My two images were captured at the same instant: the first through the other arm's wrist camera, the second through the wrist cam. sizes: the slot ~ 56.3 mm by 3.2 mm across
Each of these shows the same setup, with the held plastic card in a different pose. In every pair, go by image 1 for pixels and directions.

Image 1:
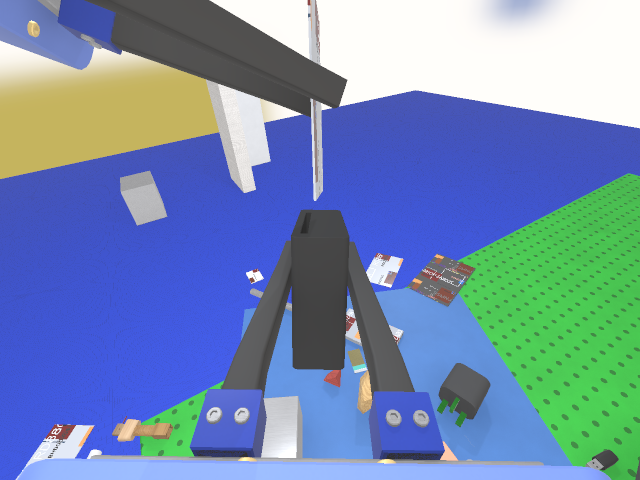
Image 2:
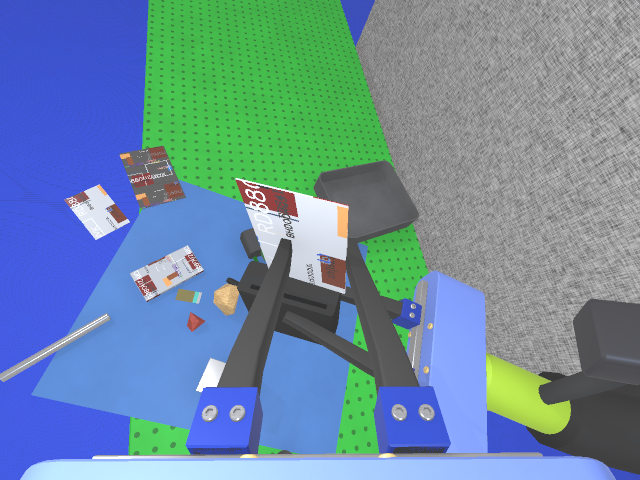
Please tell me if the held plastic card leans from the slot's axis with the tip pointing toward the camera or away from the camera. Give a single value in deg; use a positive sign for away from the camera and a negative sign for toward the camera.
-1.7

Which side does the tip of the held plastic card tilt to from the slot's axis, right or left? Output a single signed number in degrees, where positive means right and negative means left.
2.2

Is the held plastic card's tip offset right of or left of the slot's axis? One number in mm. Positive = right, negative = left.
6.3

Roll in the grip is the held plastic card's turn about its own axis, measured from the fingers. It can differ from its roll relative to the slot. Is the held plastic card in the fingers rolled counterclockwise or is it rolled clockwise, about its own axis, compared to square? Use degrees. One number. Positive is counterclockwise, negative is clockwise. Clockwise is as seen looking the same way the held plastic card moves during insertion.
-20.4

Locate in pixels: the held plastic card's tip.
[319, 195]

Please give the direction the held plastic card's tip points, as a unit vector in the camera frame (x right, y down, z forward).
[0.03, 0.97, 0.23]

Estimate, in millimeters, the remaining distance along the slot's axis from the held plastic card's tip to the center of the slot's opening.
15.6 mm

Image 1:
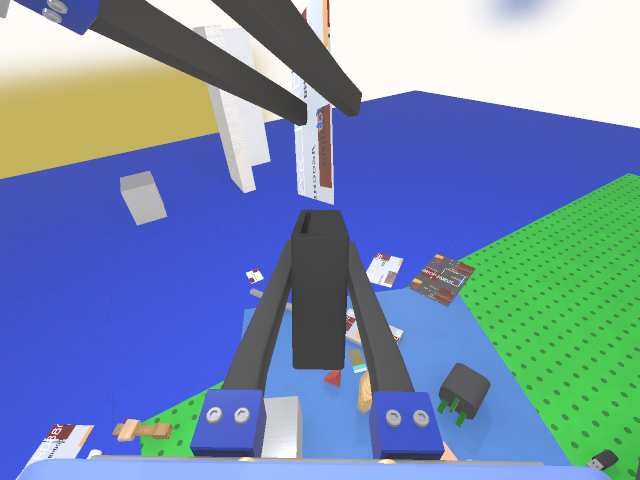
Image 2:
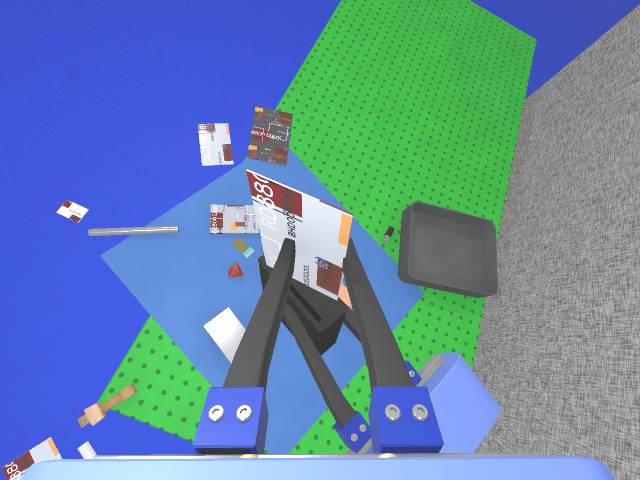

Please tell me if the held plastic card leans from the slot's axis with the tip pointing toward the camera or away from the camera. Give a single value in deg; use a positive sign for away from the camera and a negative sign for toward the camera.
-0.8

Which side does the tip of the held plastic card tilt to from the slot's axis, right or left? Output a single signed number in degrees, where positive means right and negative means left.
2.8

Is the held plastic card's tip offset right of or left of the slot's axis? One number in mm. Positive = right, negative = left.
3.4

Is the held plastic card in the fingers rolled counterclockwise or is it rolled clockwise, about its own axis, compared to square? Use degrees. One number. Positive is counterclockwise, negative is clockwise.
-28.5

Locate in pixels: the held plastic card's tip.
[313, 198]

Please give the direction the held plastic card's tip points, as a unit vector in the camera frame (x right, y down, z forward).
[0.04, 0.97, 0.25]

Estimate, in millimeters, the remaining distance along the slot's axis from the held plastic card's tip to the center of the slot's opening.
12.5 mm

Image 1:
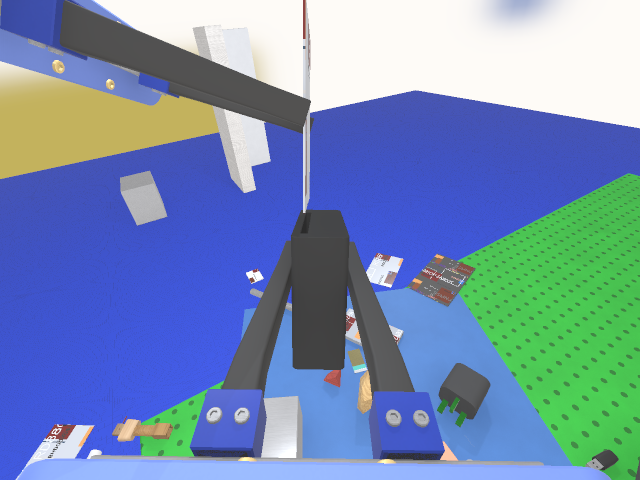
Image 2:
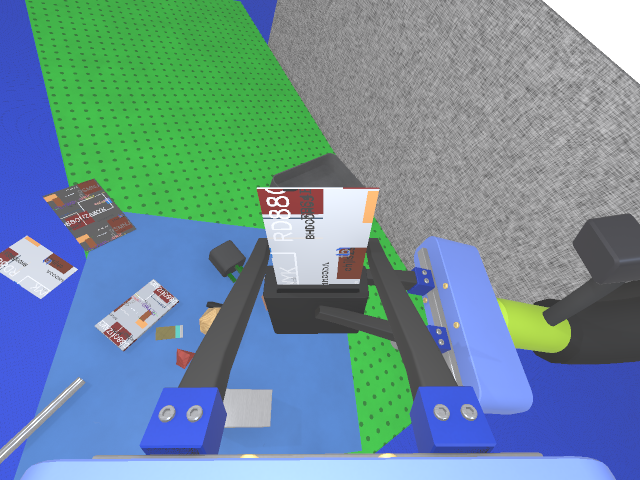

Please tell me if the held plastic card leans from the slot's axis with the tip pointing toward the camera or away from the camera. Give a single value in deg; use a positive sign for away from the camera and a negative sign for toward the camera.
0.0

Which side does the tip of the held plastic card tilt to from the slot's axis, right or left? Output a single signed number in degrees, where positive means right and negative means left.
0.0

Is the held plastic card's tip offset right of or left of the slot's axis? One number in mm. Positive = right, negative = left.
0.0

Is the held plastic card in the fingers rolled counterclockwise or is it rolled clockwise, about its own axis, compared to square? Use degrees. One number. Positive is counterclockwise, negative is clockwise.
0.0

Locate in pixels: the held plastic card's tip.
[306, 204]

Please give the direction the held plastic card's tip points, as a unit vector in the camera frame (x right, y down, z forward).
[-0.01, 0.97, 0.26]

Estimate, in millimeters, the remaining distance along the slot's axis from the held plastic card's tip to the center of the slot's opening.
9.1 mm

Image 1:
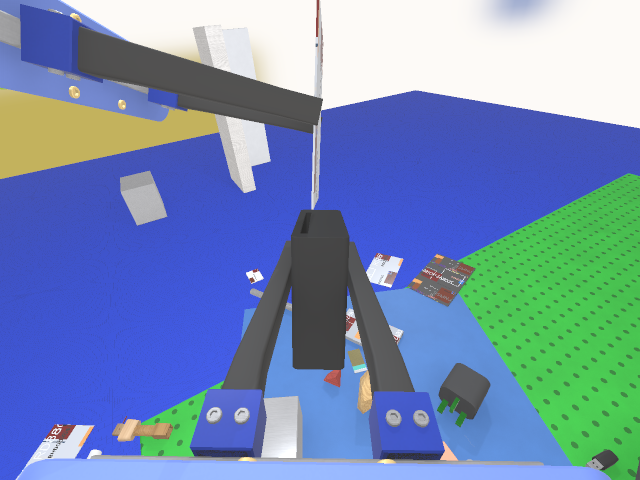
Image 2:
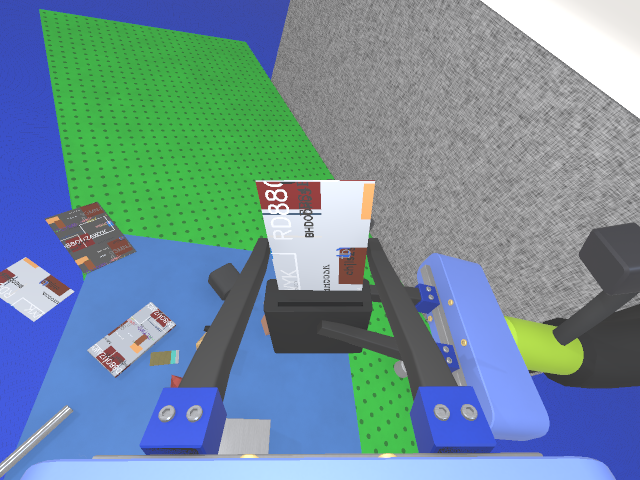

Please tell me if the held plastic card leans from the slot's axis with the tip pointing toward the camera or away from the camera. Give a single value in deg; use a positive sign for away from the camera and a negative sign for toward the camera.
-1.7

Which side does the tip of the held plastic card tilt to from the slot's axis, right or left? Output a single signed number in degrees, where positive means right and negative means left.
-1.1

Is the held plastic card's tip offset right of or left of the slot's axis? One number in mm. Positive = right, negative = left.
4.6

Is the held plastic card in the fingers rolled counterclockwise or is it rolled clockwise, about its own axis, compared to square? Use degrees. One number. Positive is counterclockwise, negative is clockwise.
-2.1

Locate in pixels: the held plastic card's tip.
[315, 203]

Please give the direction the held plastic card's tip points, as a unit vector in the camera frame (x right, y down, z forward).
[-0.03, 0.97, 0.23]

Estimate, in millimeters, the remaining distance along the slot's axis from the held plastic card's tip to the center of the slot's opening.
9.8 mm

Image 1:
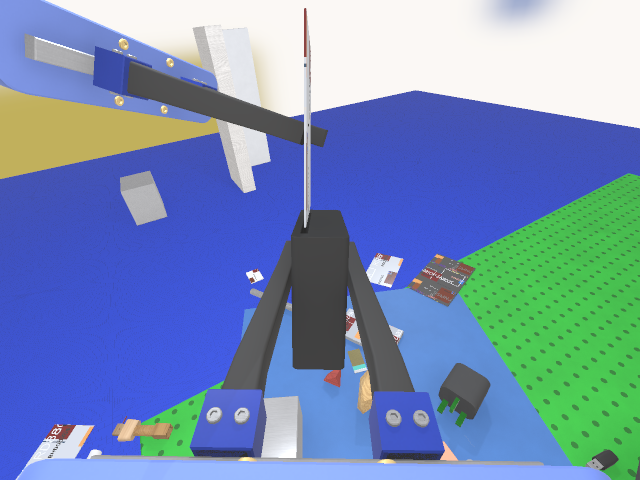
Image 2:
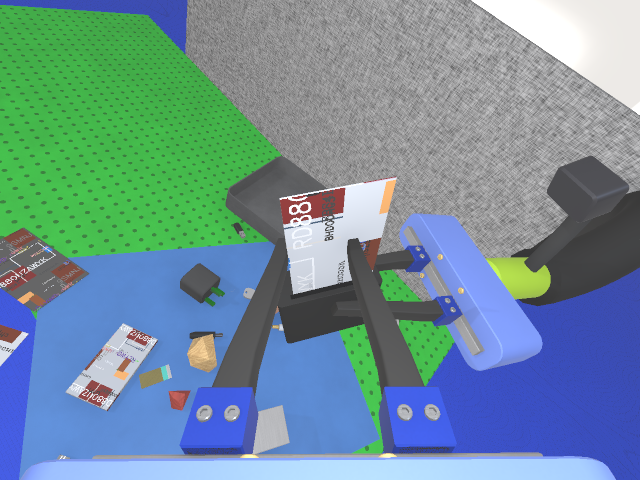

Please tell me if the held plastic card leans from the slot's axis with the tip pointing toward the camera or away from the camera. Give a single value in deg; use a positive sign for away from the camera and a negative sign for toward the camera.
0.0

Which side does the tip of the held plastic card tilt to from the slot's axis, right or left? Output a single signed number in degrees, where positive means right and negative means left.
0.0

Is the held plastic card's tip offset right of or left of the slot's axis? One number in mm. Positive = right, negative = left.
0.4

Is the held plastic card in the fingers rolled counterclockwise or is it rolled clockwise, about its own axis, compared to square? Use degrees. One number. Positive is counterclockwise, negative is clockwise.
14.8

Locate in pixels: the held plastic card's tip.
[307, 216]

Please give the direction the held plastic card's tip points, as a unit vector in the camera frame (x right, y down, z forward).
[-0.01, 0.97, 0.26]

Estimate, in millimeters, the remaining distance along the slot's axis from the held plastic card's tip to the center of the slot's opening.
2.6 mm

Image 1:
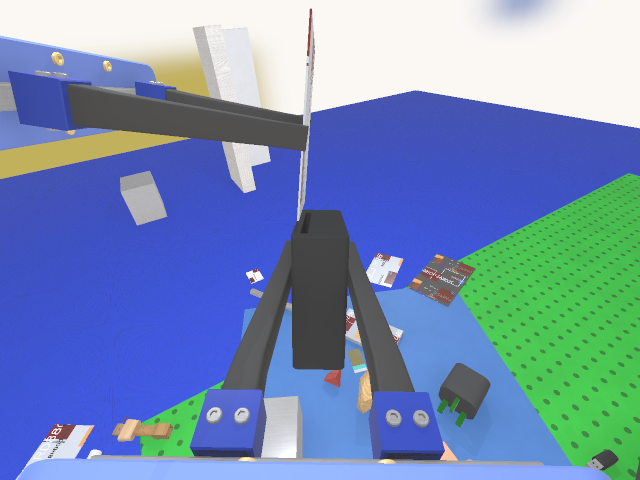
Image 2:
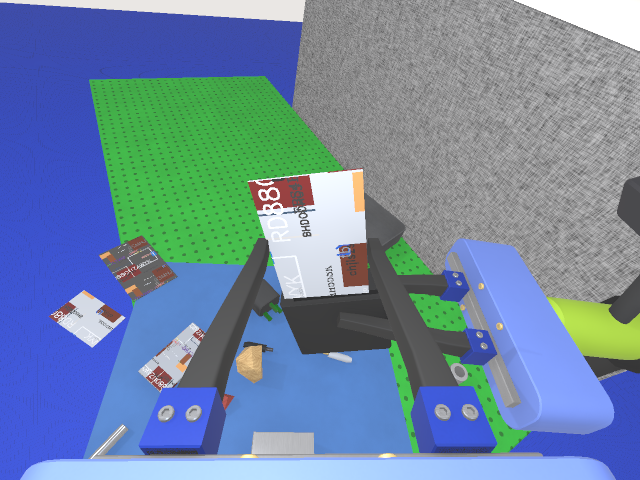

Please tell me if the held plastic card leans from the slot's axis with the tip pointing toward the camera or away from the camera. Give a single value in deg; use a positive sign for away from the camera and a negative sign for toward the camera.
2.1

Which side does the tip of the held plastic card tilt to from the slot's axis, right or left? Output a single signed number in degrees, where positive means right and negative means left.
-3.7

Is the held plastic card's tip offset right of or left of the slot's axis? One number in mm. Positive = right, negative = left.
-3.0

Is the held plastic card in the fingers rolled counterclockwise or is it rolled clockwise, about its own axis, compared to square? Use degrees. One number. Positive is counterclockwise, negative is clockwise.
-1.4

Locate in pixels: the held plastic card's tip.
[301, 209]

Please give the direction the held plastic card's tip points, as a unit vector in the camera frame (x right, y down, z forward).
[-0.08, 0.95, 0.29]

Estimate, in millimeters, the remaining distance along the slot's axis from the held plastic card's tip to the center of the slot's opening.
5.1 mm
